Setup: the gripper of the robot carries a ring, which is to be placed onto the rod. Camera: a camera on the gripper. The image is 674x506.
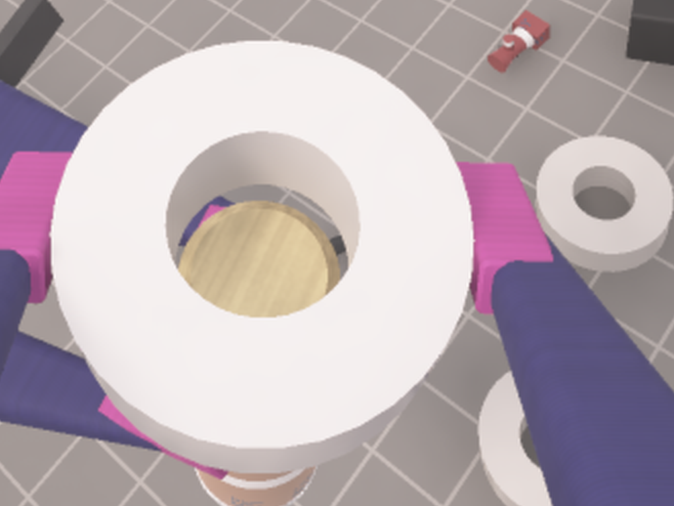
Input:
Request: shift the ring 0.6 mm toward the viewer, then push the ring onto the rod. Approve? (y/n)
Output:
Yes. It's already straight, so go ahead.
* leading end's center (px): [261, 266]
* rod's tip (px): [259, 273]
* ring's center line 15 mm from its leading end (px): [262, 226]
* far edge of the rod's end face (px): [260, 208]
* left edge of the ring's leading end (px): [73, 262]
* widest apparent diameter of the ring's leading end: 378 px
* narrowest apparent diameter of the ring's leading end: 372 px
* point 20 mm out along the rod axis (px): [260, 220]
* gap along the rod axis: 1.3 mm
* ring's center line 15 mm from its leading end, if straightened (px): [262, 226]
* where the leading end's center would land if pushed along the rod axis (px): [261, 269]
